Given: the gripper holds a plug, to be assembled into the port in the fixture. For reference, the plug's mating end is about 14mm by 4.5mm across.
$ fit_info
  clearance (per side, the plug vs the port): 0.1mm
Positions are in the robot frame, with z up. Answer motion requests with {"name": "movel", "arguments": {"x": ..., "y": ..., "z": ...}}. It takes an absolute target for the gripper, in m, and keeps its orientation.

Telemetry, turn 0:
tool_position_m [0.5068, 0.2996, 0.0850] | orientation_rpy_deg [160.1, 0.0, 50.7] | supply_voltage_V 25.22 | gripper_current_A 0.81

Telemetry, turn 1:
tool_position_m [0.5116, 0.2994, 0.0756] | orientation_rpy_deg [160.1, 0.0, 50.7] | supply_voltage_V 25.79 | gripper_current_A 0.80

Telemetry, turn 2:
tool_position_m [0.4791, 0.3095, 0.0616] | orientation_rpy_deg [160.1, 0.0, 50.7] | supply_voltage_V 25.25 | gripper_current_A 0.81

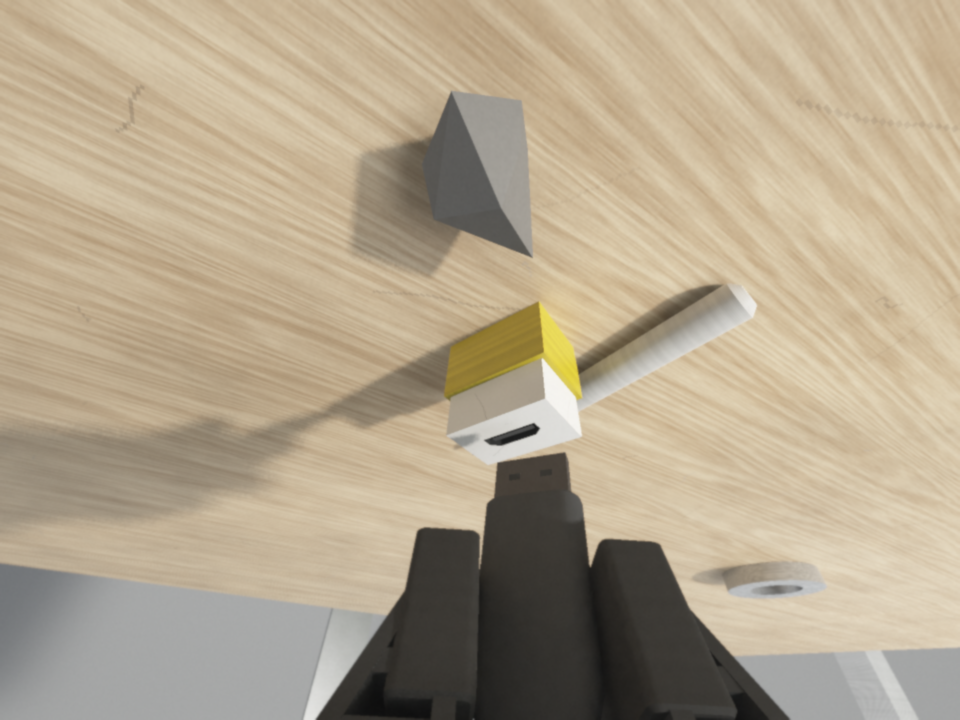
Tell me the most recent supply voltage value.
25.25 V
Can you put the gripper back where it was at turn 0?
{"name": "movel", "arguments": {"x": 0.5068, "y": 0.2996, "z": 0.0850}}
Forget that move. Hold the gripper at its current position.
{"name": "movel", "arguments": {"x": 0.4791, "y": 0.3095, "z": 0.0616}}
